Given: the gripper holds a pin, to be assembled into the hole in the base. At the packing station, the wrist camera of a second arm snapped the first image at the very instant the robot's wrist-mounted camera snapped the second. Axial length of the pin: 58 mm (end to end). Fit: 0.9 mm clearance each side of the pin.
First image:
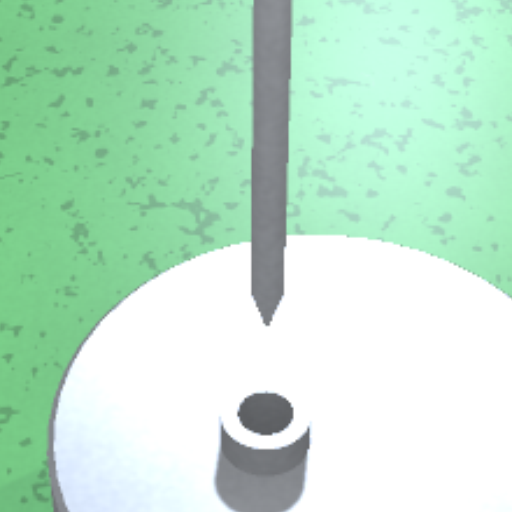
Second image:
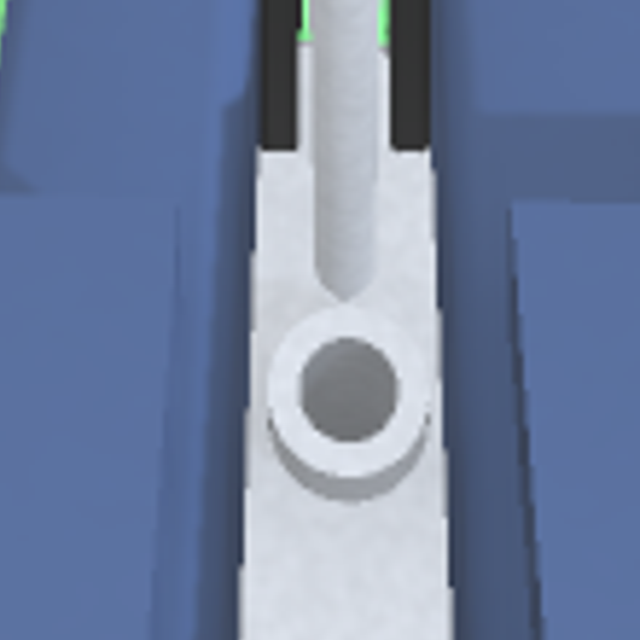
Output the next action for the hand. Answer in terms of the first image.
It's lined up and straight, so push it straight in.
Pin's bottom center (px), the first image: x=266, y=324
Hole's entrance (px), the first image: x=265, y=413
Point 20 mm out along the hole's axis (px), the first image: x=270, y=231
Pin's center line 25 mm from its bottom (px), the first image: x=271, y=62
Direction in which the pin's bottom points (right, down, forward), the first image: [0.00, 0.65, 0.76]
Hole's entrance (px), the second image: x=348, y=389
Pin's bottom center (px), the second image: x=345, y=298
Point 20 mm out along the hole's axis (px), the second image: x=348, y=212
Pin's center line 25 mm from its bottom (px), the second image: x=344, y=33
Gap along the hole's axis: 10.5 mm
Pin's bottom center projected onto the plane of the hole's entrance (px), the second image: x=345, y=386
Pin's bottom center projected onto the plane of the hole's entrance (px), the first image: x=264, y=415
